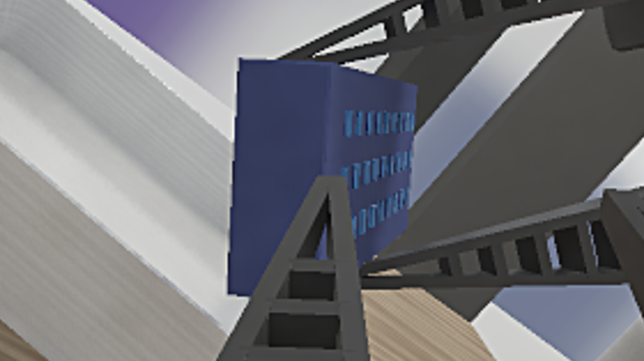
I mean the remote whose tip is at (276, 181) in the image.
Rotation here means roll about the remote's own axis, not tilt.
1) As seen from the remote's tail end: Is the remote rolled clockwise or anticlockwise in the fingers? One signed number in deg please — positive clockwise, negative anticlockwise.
-17
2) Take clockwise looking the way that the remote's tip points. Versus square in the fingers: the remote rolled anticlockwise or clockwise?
Anticlockwise
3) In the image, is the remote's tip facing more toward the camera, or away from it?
Toward
